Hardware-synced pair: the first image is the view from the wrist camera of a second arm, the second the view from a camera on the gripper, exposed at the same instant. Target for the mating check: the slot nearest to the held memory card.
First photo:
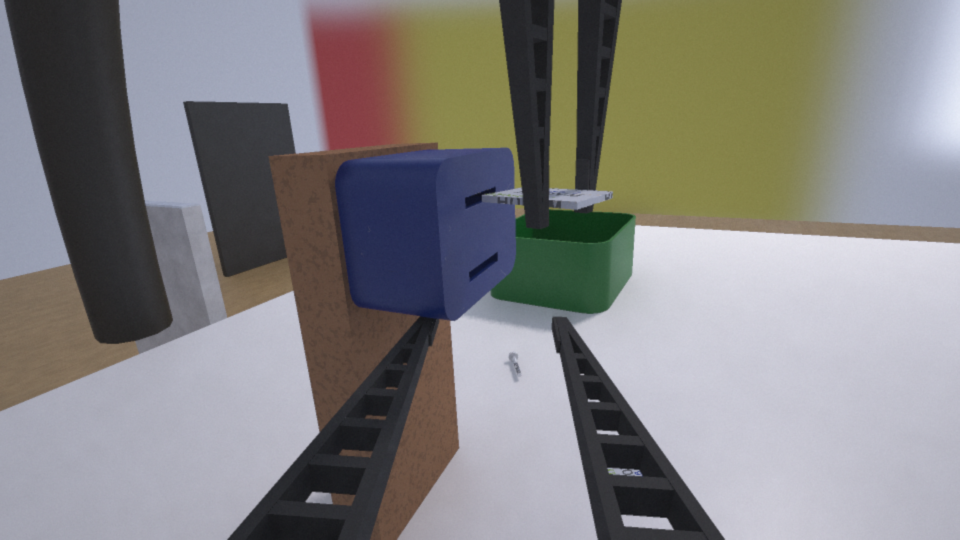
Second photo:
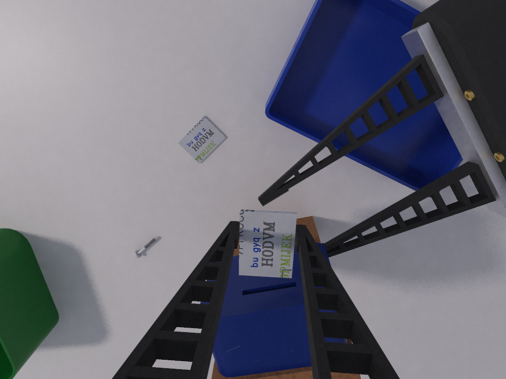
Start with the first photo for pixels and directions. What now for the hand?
Swing the held memory card's back end 2 deg toward the top of the picture and 14 deg to the far side, pivoting on its leading end. Move the held memory card 1 mm toward the bottom of the picture. Then guide it straight in.
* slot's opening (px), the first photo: (481, 197)
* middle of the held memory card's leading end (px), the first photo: (504, 194)
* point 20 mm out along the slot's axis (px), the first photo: (539, 198)
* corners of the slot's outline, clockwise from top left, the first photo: (465, 198), (495, 186), (495, 196), (465, 209)
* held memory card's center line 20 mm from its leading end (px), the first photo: (558, 197)
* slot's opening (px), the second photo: (269, 288)
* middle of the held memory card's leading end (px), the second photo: (265, 275)
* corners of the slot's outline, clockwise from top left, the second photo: (243, 290), (295, 281), (296, 286), (242, 295)
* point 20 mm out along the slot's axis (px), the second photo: (260, 251)
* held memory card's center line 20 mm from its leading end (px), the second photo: (267, 236)
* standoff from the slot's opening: 8 mm
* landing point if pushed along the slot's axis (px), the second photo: (268, 289)
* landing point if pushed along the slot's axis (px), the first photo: (481, 193)
